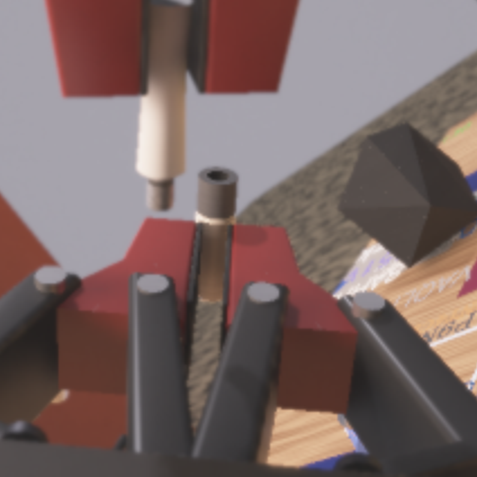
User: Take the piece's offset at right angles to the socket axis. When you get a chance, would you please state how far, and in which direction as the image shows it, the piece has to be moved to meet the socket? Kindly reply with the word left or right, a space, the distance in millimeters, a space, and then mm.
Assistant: right 8.5 mm
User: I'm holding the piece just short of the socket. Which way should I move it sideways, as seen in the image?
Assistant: Right.
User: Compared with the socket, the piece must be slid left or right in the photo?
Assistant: Right
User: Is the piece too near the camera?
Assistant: Yes
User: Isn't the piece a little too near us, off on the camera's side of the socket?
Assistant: Yes
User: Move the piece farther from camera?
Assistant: Yes
